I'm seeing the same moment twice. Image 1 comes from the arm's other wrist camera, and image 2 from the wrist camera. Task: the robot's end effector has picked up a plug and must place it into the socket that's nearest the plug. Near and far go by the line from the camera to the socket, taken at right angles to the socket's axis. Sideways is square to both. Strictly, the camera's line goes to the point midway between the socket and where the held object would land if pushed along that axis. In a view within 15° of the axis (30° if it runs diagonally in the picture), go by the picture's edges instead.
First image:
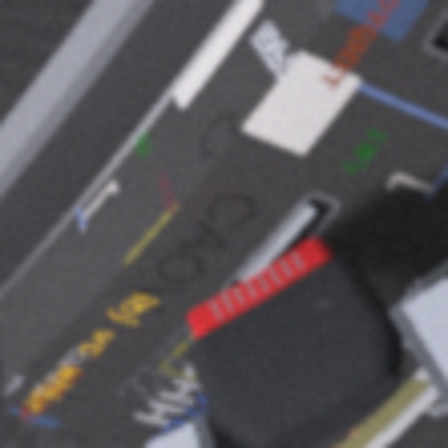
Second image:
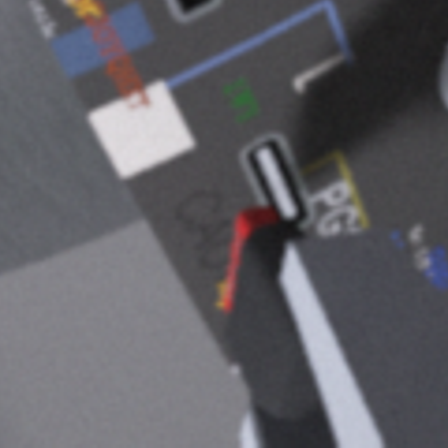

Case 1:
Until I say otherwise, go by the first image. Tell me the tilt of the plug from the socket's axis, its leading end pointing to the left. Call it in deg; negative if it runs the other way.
1
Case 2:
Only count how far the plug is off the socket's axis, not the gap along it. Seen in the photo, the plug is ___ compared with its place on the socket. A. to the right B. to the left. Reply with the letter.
B
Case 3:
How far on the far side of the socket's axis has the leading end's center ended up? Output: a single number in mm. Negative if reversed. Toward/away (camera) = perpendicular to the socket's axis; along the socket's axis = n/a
-7.6
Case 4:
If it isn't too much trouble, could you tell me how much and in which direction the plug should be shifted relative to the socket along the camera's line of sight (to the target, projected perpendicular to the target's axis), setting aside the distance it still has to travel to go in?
7.6 mm away from the camera
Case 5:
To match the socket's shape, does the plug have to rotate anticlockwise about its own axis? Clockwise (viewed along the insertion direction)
yes
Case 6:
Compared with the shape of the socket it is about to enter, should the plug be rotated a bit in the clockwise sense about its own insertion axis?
No
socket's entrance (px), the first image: [279, 251]
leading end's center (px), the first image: [259, 284]
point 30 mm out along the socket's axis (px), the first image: [355, 393]
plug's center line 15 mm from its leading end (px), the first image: [298, 359]
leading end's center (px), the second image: [247, 257]
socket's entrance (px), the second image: [279, 186]
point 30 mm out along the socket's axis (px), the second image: [355, 312]
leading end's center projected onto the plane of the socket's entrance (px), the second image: [224, 211]
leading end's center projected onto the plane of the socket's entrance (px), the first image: [235, 233]
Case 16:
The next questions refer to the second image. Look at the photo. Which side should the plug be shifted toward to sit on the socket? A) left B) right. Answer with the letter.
B
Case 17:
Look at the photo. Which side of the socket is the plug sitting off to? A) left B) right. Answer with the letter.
A
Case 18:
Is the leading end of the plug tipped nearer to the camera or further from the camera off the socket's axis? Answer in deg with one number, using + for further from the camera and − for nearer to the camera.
1
